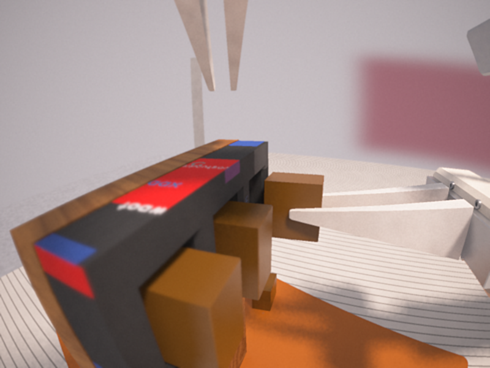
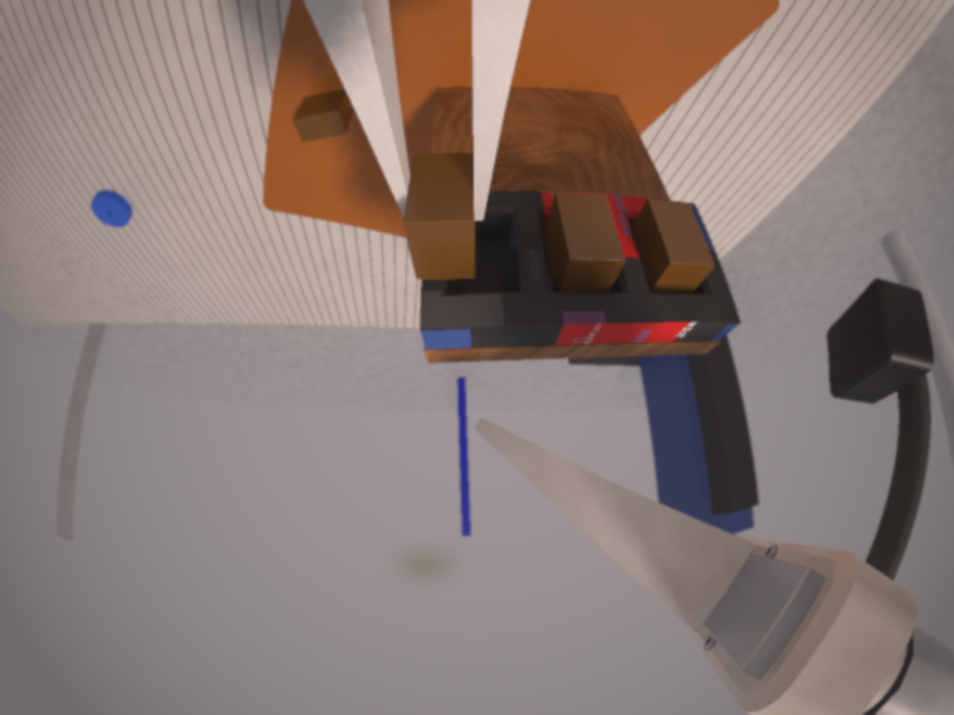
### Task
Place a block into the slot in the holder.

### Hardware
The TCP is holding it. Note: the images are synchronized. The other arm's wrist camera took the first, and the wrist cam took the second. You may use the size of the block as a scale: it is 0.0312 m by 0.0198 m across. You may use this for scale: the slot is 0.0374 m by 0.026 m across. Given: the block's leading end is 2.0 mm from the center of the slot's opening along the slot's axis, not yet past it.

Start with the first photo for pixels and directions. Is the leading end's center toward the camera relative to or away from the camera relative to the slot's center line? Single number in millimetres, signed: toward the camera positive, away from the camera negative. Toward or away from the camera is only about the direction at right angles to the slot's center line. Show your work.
The first photo: leading end at [268, 203], slot at [258, 210]
The second photo: leading end at [447, 243], slot at [481, 247]
Let g be the gap along the axis, d the offset away from the first photo's camera, and s the offset downward in the first photo
s ≈ -4.5 mm
In the first photo it looks 4.8 mm out along the axis: 0.97 g + 0.25 d = 4.8
In the second photo it looks -12.4 mm across the axis (right is positive): -0.94 d + 0.34 s = -12.4
Solving: g = 2.0 mm, d = 11.6 mm
So: -11.6
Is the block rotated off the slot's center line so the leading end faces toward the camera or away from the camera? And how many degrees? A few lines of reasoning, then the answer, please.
If it were straight, the block would be seen about 77° from end-on
It's seen about 78° from end-on
Its tail end leans 78 - 77 = 1° away from the camera, so its leading end points toward the camera
So: toward, 1°
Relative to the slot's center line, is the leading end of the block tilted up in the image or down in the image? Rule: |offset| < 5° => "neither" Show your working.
Leading end at [268, 203]
20 mm back along its center line: [304, 206]
If it were straight, that would be at [304, 206]
The difference has a component of 0.1 px up in the image
At about 1.86 px/mm, that's 0.1 / 1.86 = 0.1 mm
Its tail end leans asin(0.1 / 20) = 0° that way
So: neither
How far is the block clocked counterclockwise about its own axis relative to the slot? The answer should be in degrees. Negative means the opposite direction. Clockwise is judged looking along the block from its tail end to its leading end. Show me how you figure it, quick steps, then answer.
Across its leading end, its midline runs from [267, 228] to [268, 175]
Matched to the slot, that would run from [267, 228] to [268, 176]
So it's rolled about 2° clockwise
So: -2
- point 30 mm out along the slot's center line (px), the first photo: [317, 216]
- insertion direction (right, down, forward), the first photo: [-0.95, -0.07, 0.31]
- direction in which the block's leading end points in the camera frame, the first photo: [-0.95, -0.07, 0.30]
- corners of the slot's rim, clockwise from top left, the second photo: [446, 211], [512, 209], [521, 289], [445, 291]
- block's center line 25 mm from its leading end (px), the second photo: [442, 194]
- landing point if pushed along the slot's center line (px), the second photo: [447, 247]
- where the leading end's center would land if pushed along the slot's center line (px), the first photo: [264, 202]
